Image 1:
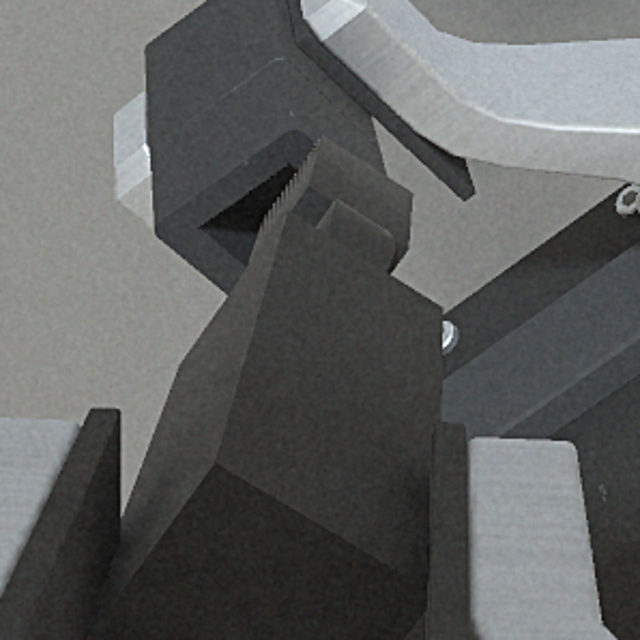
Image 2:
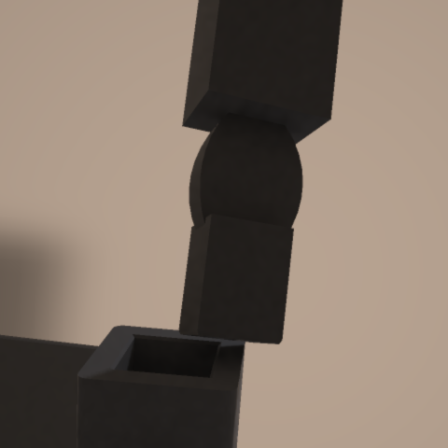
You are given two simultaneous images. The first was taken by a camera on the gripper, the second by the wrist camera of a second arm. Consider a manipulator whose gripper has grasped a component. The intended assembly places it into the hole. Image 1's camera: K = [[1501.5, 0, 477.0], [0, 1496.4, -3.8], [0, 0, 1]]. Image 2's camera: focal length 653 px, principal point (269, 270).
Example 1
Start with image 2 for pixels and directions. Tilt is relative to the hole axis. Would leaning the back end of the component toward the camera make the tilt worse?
No

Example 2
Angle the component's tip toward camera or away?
away

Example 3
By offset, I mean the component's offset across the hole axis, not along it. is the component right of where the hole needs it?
yes

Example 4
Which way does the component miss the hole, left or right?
right

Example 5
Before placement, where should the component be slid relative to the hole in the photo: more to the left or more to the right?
It should be slid more to the left.

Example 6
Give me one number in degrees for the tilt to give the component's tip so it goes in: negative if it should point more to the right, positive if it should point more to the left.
-3.3°

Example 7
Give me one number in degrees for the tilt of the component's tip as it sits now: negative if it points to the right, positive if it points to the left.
+3.3°

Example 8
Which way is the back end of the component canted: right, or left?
It's canted right.
